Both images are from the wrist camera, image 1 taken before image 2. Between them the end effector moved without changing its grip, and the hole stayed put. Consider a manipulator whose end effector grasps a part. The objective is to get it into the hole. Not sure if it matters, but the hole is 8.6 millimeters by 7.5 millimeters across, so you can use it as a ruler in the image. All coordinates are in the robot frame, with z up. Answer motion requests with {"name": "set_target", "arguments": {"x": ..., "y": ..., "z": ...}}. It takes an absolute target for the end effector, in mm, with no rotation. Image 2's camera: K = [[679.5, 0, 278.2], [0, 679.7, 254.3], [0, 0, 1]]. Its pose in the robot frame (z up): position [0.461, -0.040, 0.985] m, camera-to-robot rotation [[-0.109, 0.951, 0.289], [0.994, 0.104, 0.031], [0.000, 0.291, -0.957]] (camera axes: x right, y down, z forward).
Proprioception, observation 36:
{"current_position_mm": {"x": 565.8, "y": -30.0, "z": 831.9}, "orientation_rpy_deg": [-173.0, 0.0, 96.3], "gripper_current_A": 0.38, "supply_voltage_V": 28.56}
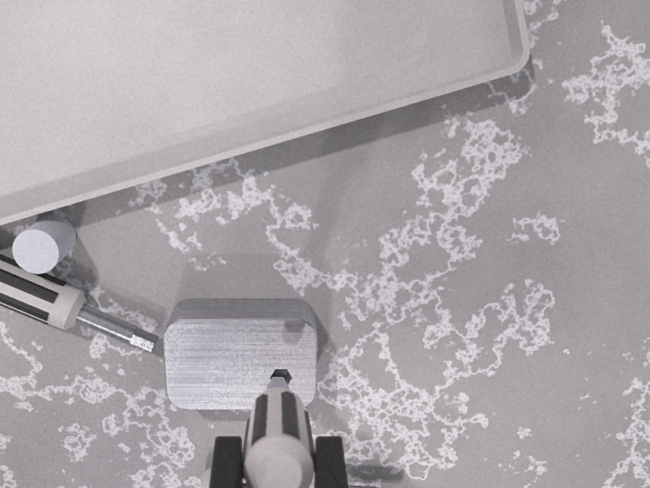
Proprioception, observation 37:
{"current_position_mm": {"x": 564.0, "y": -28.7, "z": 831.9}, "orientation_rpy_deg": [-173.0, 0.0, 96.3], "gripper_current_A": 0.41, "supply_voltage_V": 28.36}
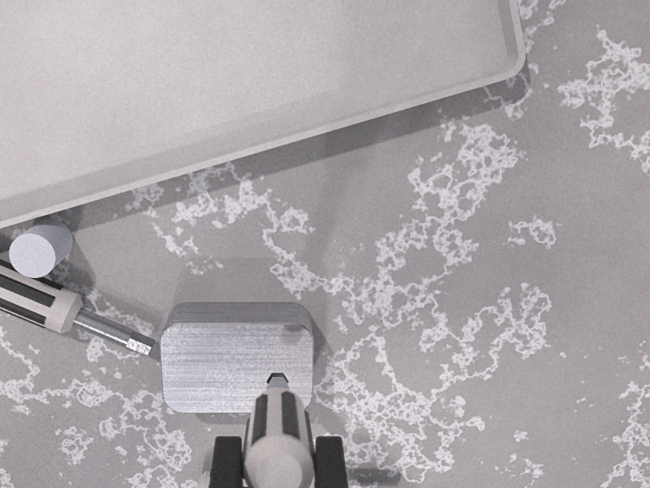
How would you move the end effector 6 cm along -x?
{"name": "set_target", "arguments": {"x": 504.0, "y": -28.7, "z": 831.9}}
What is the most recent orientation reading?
[-173.0, 0.0, 96.3]
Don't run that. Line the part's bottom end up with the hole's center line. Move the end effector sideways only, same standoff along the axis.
{"name": "set_target", "arguments": {"x": 571.8, "y": -28.0, "z": 831.9}}
